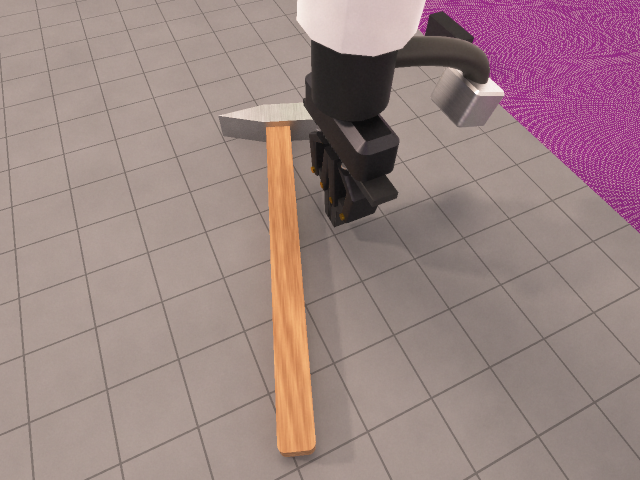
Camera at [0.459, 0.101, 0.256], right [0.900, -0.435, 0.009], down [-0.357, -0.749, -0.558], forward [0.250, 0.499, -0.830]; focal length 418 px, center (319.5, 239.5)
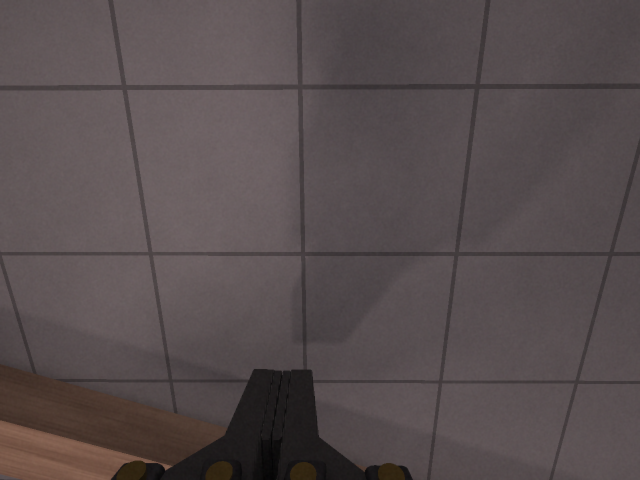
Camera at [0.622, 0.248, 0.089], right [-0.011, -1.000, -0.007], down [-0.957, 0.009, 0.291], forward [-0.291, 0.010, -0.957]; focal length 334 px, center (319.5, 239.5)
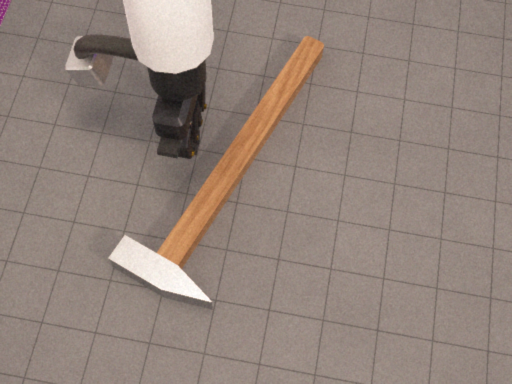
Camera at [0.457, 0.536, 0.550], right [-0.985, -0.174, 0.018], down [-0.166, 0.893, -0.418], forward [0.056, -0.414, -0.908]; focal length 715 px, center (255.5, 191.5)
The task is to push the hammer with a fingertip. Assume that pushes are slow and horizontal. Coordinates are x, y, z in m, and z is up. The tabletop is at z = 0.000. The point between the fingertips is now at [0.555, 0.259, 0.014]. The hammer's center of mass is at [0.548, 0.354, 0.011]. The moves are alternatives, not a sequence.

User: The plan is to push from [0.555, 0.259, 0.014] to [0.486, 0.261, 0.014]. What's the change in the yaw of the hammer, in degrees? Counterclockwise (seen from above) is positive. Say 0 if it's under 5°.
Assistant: -20

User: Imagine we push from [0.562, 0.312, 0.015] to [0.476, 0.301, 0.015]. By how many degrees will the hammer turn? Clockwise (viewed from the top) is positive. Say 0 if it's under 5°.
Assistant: 37

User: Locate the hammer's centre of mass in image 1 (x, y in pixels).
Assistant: [282, 140]

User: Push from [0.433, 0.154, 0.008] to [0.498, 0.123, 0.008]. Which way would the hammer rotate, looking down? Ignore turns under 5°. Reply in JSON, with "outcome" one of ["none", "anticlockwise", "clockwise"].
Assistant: {"outcome": "anticlockwise"}

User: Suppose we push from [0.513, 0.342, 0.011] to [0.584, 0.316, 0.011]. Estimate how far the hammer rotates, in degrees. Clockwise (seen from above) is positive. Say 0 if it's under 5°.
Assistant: -60

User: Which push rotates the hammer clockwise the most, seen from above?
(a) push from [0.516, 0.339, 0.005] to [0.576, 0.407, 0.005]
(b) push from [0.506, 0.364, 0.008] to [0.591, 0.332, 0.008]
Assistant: (a)
